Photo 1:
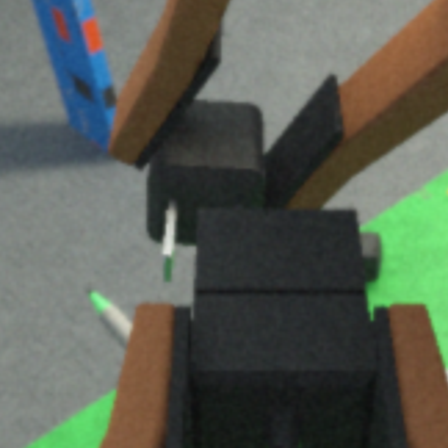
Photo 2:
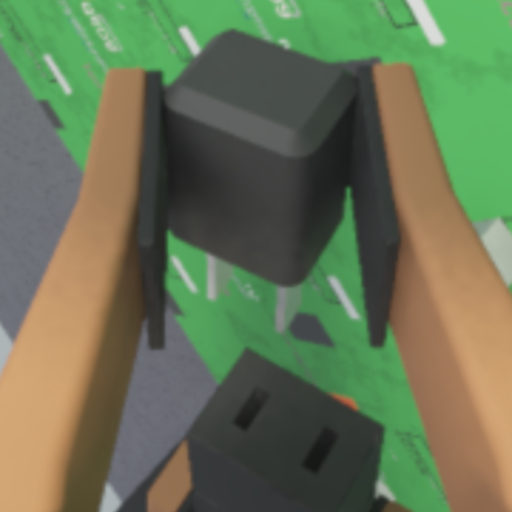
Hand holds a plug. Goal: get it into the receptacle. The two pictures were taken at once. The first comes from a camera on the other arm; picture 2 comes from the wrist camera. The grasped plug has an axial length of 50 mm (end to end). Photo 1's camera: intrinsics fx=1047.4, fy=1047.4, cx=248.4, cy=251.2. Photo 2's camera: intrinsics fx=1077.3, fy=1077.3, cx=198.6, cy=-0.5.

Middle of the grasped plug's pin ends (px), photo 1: (201, 271)
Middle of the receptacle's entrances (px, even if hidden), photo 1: (276, 249)
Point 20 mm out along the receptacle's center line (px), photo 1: (274, 179)
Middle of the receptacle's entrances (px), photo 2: (285, 428)
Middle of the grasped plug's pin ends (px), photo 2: (253, 302)
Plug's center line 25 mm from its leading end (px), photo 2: (257, 201)
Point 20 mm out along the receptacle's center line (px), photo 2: (286, 362)
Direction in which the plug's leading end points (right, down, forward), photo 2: [0.01, 0.79, 0.61]
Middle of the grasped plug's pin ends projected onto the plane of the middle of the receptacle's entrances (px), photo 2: (254, 329)
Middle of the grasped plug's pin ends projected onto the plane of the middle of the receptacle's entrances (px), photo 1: (200, 302)
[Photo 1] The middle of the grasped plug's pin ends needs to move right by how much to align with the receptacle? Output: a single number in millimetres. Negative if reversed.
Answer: 13
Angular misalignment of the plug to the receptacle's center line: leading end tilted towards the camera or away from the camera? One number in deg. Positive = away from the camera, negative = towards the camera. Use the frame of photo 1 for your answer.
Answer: -4
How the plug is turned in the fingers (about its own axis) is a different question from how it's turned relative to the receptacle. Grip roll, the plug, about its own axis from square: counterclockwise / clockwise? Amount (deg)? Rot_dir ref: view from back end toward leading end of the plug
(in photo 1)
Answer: 30 degrees clockwise
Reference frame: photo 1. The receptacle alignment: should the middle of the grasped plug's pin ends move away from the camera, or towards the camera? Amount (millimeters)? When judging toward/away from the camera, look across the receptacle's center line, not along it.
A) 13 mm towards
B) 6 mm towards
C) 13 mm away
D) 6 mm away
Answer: A
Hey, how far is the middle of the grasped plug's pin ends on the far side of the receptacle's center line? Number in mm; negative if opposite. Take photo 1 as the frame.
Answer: 13
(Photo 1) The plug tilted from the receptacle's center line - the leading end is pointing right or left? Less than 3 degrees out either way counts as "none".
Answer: none
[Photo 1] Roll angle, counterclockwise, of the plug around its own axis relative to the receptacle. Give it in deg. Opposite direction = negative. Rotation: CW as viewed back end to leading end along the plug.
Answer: 4
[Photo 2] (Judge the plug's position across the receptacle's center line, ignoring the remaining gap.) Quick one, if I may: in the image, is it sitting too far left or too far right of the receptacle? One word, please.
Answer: left
